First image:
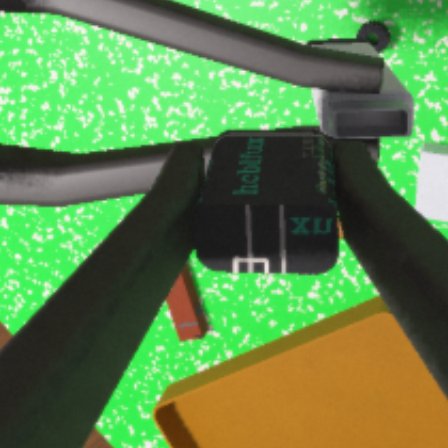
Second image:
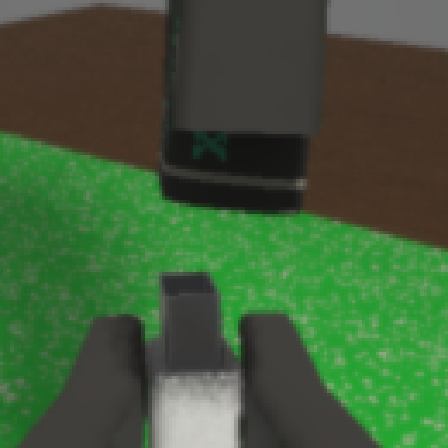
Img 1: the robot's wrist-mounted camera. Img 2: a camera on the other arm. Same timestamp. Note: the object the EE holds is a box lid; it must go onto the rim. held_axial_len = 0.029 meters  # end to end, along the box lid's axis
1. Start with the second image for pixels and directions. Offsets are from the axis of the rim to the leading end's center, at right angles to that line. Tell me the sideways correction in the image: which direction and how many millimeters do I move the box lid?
Left, 4.4 mm
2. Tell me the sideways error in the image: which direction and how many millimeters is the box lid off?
Right, 4.4 mm
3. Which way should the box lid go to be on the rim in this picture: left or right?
left
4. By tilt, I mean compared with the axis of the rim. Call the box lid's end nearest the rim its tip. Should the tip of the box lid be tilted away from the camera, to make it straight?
No
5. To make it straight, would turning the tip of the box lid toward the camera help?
Yes
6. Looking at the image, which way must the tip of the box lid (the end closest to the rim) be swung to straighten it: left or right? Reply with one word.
right
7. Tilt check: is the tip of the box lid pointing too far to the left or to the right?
left
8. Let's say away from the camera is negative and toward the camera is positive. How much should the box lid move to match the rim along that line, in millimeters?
-21.6 mm
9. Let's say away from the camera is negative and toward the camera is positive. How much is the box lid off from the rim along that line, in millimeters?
+21.6 mm
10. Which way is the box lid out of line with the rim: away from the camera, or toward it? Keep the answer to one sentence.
It is out of line toward the camera.
